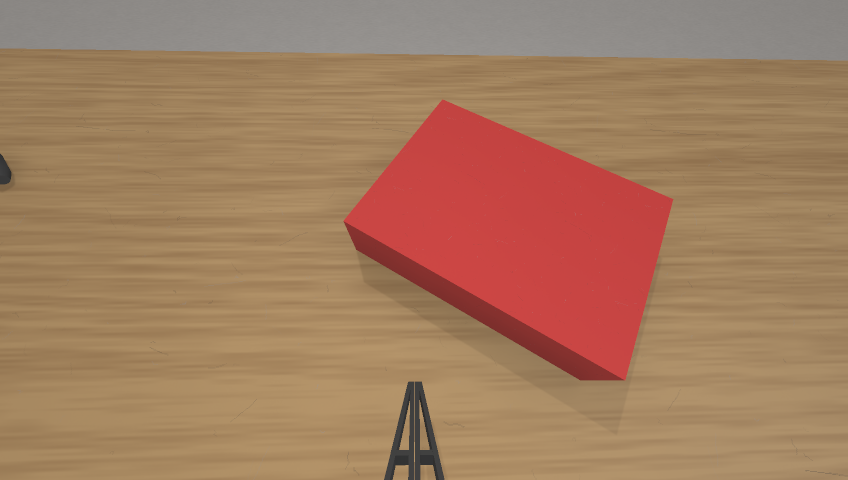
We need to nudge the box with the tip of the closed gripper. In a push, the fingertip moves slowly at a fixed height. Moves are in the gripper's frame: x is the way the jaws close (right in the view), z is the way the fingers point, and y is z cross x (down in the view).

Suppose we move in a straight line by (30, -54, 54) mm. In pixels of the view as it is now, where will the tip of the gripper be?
(475, 217)

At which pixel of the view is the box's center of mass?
(504, 226)

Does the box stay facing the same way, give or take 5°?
No.
